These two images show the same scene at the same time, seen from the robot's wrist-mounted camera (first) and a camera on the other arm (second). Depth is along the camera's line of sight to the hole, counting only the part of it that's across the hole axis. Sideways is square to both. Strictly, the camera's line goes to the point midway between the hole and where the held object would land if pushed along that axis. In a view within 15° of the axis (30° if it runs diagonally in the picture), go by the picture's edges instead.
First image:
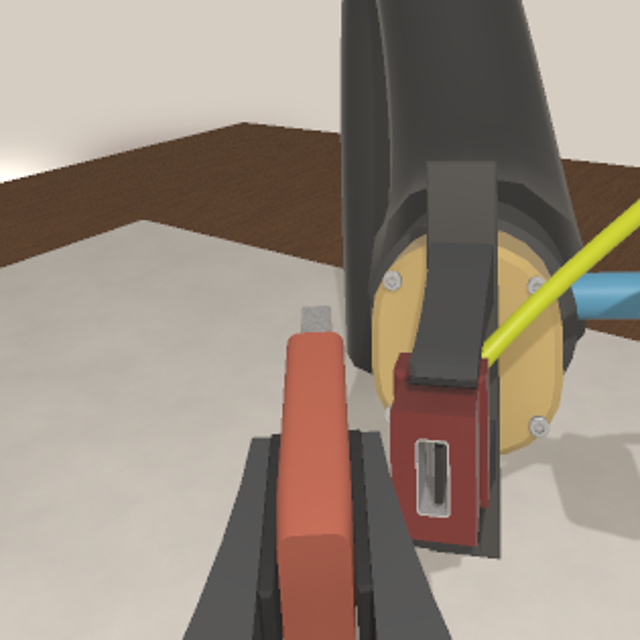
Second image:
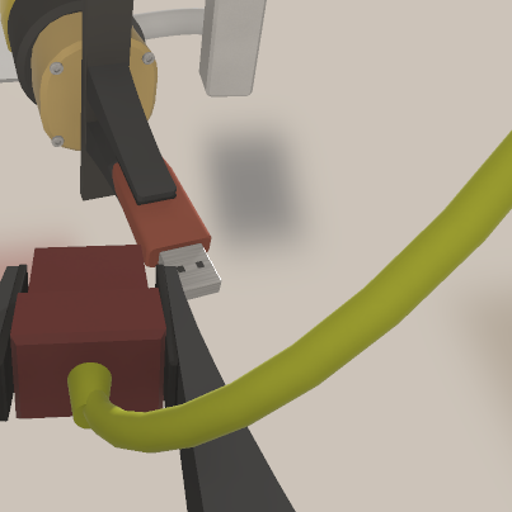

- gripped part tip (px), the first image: [318, 339]
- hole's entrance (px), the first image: [432, 478]
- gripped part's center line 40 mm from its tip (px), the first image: [317, 554]
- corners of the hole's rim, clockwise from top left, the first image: [417, 440], [447, 443], [448, 516], [418, 512]
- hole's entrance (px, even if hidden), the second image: [88, 275]
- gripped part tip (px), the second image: [198, 292]
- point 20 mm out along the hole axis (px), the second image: [88, 218]
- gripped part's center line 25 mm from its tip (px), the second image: [161, 216]
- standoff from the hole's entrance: 12.0 mm
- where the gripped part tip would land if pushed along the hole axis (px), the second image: [211, 332]
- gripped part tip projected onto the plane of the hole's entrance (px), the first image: [335, 314]
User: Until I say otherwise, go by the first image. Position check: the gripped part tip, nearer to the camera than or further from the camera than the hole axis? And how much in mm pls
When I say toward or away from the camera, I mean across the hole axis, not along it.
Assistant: nearer, 19.2 mm
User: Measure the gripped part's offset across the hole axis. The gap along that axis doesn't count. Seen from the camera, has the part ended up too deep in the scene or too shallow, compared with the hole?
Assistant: Too shallow
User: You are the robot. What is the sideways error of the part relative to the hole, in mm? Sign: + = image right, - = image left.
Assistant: -25.0 mm
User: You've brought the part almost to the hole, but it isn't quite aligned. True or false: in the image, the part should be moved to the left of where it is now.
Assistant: False
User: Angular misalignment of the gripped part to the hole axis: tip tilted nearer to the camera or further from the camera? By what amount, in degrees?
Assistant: nearer, 7.9 degrees
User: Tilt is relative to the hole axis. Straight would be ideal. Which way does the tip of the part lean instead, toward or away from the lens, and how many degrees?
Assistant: Toward the lens, 7.9°
